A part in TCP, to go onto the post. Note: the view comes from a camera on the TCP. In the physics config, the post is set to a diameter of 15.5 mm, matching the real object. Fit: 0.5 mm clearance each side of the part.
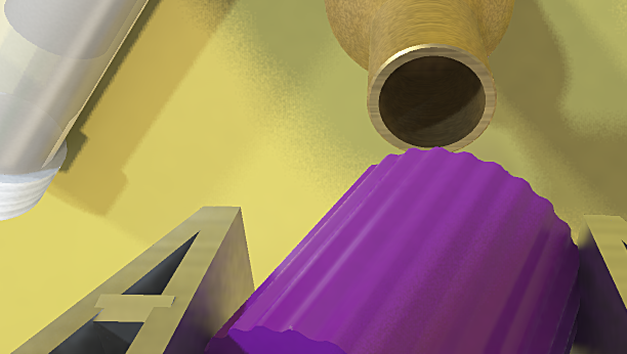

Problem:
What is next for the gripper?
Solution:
Tilt the part's tail end 27 deg right and 5 deg farther from the camera, pivoting on its leading end. Move the part 0.7 mm left and 1.0 mm farther from the camera. Then push it straight on.
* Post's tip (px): [432, 103]
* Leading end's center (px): [458, 258]
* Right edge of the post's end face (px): [497, 95]
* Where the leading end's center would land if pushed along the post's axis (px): [437, 95]
